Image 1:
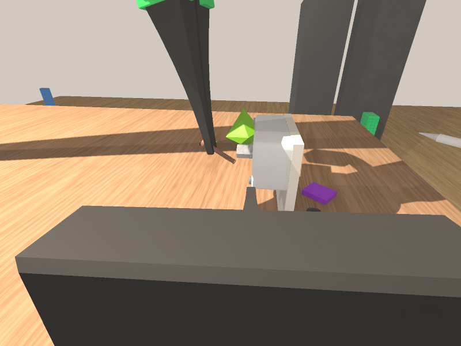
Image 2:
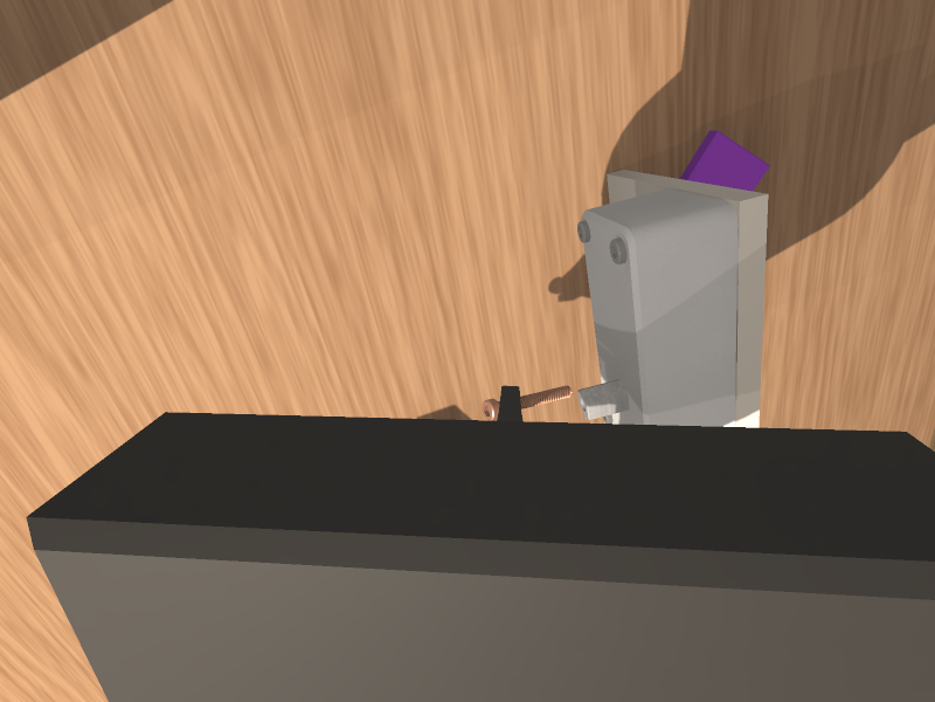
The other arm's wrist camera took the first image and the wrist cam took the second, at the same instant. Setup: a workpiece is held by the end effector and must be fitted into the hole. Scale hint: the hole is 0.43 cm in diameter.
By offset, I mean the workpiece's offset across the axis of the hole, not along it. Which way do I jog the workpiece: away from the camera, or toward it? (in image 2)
toward

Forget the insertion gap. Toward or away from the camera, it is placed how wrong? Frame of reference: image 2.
Too far away from the camera

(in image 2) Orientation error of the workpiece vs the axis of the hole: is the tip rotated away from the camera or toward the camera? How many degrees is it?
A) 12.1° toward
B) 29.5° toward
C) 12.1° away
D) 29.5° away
D

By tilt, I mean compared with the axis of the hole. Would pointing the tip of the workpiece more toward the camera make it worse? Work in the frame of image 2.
No

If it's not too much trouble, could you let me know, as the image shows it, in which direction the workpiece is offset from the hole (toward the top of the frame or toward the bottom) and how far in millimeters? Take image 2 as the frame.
Toward the top of the frame, 5.0 mm

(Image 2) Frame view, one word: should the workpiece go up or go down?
down

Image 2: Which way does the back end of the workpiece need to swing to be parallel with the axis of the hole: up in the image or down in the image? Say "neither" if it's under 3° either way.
neither
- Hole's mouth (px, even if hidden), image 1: [237, 150]
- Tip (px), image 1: [234, 162]
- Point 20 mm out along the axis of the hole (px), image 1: [210, 149]
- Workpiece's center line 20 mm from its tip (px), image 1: [213, 148]
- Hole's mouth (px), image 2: [582, 404]
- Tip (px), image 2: [568, 391]
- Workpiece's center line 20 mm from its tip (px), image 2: [516, 403]
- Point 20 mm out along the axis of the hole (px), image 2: [517, 421]
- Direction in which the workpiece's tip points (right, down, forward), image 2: [0.86, -0.14, 0.49]
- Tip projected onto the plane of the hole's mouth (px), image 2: [573, 390]
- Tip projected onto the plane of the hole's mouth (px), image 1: [236, 162]

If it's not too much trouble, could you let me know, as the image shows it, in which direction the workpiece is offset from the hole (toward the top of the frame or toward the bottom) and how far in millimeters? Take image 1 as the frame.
Toward the bottom of the frame, 8.5 mm
